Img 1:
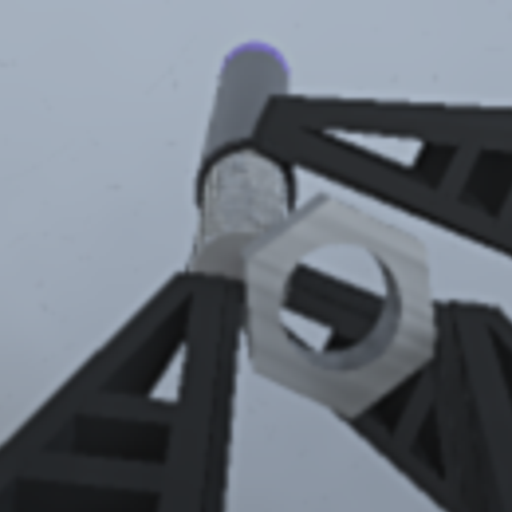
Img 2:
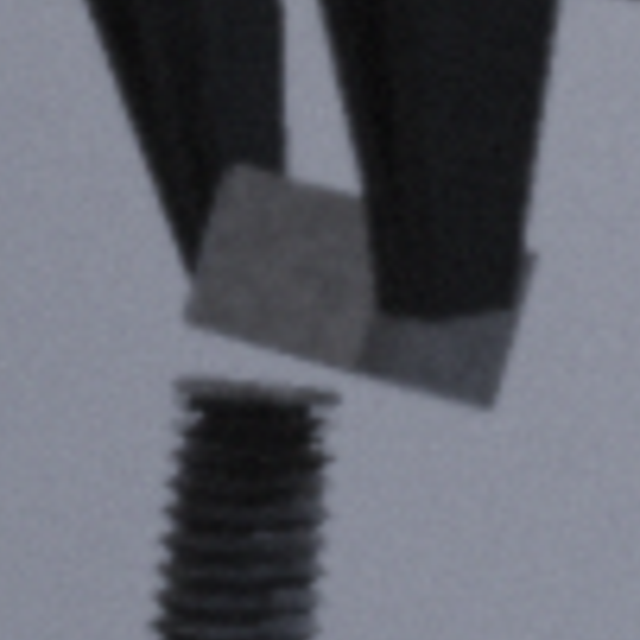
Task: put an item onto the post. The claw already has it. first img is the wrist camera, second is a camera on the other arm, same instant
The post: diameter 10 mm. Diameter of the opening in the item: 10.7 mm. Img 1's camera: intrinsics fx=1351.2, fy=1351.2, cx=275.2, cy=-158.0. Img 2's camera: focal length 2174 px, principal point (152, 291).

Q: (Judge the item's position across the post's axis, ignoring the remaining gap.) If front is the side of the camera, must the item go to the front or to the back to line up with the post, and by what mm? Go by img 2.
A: To the back, 8 mm.
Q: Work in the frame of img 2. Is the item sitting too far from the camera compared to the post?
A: No
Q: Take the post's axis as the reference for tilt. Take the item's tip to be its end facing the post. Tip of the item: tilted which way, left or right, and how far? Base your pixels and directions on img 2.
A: 11° to the left
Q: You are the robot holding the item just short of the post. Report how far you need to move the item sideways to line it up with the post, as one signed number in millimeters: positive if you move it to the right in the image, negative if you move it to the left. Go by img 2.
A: -4 mm
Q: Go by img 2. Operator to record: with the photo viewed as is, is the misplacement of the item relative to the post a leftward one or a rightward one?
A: Rightward
